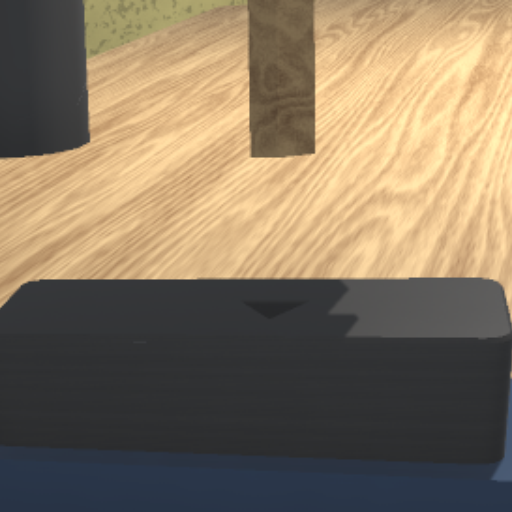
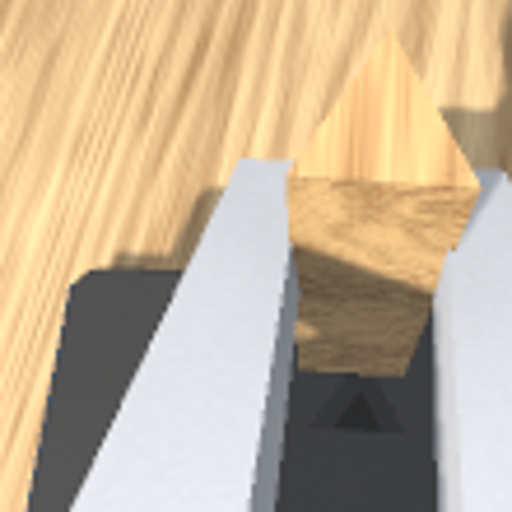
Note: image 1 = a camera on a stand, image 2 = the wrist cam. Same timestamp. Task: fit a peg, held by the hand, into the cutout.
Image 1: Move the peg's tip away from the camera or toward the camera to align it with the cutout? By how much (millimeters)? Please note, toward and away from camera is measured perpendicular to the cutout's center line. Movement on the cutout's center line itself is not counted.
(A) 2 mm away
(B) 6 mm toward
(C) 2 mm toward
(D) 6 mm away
C
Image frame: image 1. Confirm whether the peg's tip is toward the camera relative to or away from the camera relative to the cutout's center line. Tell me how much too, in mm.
away, 2 mm
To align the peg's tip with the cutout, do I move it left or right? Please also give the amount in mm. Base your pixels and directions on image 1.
left, 1 mm
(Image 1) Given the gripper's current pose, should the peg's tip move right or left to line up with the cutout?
left
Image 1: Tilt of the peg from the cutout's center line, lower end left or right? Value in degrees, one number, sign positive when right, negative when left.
0.8
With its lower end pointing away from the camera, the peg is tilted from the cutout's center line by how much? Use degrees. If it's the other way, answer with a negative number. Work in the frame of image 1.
-9.0
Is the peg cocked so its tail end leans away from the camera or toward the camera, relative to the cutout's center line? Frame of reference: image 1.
away
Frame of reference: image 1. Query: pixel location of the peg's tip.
[281, 156]
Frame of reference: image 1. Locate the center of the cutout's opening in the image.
[273, 306]
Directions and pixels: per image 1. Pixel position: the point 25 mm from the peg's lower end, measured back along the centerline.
[279, 18]
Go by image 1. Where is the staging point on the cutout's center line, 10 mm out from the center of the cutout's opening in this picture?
[273, 257]
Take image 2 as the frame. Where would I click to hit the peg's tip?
[352, 343]
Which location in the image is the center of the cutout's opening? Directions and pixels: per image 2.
[359, 403]
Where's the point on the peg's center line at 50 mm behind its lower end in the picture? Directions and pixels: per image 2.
[373, 208]
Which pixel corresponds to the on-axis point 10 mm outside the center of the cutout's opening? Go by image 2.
[360, 380]
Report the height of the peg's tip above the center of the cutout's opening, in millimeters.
29 mm
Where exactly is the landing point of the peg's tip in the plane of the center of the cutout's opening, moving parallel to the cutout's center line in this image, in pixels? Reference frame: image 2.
[349, 417]
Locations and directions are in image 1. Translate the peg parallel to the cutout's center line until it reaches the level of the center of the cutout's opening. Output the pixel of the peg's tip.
[280, 303]
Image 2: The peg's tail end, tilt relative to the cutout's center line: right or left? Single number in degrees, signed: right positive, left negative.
1.5
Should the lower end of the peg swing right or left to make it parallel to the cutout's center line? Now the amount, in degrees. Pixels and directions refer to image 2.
right, 1.5°
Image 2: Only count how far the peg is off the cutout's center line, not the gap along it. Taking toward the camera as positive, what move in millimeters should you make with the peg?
-2 mm
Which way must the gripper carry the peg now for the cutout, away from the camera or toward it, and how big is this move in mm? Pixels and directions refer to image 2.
Away from the camera, 2 mm.
